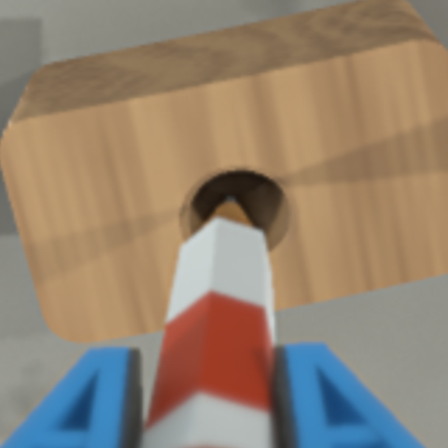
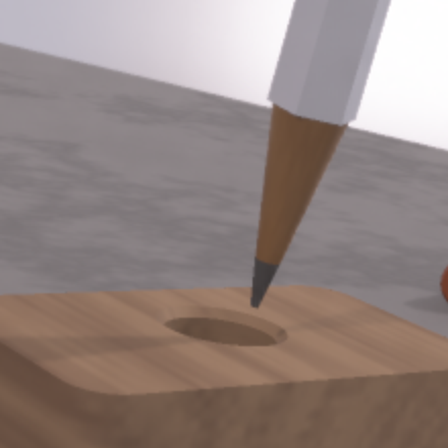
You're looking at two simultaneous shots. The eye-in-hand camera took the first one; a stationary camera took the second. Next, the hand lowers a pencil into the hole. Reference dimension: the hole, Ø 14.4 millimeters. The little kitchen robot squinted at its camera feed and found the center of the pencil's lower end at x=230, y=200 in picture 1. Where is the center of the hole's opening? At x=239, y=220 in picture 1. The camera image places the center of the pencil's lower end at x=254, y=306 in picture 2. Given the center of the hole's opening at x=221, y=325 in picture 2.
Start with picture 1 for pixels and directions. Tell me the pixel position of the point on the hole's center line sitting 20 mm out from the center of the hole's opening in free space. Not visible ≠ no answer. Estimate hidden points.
x=245, y=285

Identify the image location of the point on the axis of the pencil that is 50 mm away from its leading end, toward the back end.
x=220, y=348

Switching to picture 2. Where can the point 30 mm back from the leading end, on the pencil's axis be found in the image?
x=323, y=67

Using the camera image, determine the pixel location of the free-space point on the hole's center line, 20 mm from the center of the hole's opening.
x=248, y=167

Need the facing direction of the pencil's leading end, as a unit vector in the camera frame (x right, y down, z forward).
[-0.24, 0.88, 0.41]

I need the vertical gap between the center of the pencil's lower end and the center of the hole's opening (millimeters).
4.0 mm

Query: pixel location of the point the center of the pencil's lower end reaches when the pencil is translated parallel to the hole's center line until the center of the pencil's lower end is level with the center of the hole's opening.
x=249, y=337

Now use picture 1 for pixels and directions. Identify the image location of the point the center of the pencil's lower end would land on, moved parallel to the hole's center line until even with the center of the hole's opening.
x=229, y=189

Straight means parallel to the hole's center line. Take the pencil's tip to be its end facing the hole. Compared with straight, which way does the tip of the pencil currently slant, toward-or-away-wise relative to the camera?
Away from the camera

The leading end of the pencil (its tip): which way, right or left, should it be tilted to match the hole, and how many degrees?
Left, 2°

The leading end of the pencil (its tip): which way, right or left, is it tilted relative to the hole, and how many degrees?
Right, 2°

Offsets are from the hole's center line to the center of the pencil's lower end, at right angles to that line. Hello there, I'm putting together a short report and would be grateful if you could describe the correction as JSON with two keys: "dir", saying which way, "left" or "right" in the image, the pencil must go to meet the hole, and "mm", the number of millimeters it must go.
{"dir": "right", "mm": 1.1}

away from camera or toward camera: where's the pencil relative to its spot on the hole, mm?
toward camera, 4.8 mm

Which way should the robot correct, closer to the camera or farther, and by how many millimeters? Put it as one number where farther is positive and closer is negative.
+4.8 mm

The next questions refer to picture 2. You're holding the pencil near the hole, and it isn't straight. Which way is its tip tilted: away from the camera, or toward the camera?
away
